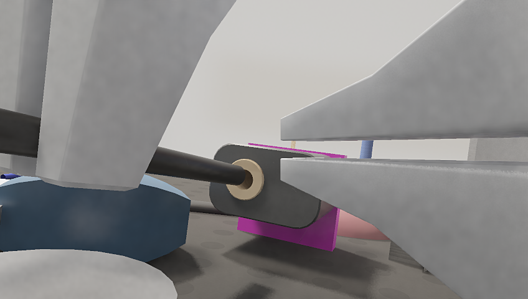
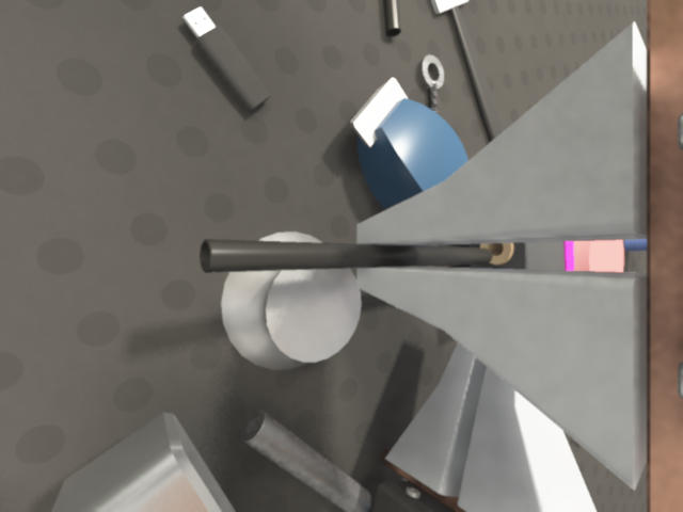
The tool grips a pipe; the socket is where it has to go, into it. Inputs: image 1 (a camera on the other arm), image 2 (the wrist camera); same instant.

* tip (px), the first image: [236, 175]
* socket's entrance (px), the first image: [243, 179]
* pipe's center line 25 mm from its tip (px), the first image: [193, 167]
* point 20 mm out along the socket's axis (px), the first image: [218, 182]
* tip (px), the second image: [484, 256]
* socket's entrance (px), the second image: [495, 247]
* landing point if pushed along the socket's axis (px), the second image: [500, 253]
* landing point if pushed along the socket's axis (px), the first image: [250, 174]
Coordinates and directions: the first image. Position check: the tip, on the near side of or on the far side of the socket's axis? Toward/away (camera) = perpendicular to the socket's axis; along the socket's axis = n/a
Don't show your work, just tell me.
near side
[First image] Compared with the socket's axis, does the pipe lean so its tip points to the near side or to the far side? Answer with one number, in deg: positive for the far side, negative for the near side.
-4
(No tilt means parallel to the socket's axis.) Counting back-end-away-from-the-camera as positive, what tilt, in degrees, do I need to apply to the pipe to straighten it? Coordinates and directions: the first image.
-4 degrees
